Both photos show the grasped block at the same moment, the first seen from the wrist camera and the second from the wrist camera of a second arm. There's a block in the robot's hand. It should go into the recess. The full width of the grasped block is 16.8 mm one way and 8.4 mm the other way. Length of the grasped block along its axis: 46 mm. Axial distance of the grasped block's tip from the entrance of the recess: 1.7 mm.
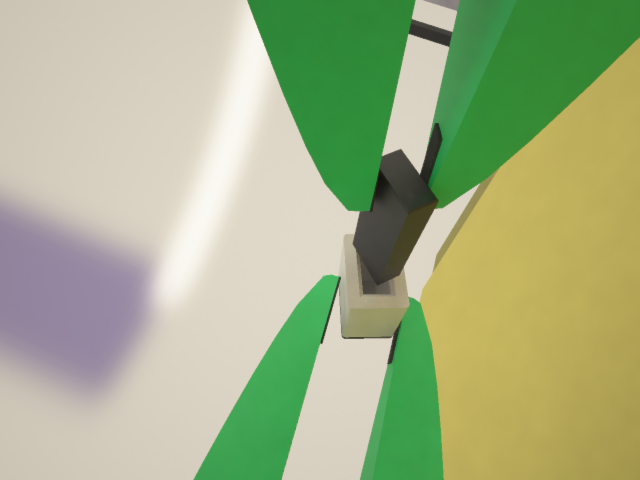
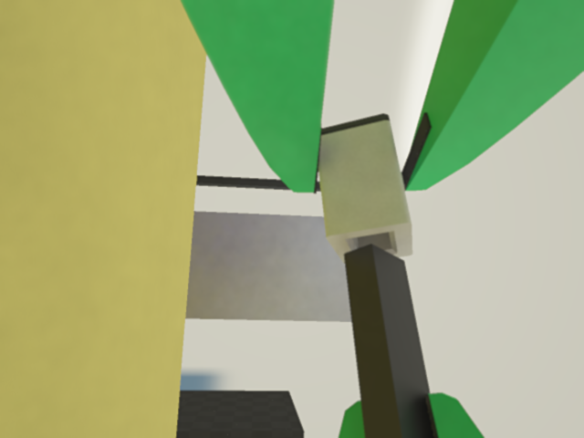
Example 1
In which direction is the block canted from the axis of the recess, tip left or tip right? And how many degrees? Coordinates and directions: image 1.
left, 2 degrees
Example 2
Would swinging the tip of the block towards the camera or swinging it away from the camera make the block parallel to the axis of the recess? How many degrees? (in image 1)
towards, 4 degrees
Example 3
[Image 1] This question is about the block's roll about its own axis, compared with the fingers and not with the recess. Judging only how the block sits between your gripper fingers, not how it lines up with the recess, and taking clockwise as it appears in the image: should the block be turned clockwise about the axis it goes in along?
Yes
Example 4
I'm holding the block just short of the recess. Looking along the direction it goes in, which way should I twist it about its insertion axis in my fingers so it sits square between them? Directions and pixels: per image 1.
Clockwise
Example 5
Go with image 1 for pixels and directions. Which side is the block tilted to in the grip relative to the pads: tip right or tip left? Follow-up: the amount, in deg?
left, 2 degrees
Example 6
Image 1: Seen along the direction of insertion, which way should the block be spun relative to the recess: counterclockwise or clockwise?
It should be spun clockwise.
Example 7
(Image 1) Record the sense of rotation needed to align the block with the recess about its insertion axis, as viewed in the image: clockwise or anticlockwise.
clockwise
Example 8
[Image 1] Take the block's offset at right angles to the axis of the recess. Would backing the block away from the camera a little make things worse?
Yes
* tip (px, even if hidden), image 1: [375, 259]
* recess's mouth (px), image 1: [374, 269]
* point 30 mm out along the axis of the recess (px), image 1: [390, 217]
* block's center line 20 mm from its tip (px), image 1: [385, 231]
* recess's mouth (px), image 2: [373, 246]
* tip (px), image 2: [374, 255]
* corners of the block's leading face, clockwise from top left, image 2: [345, 252], [371, 243], [402, 259], [377, 266]
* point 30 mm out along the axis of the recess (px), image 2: [393, 371]
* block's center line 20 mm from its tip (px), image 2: [387, 333]
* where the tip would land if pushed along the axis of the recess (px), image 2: [373, 249]
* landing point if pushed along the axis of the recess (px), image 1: [374, 262]
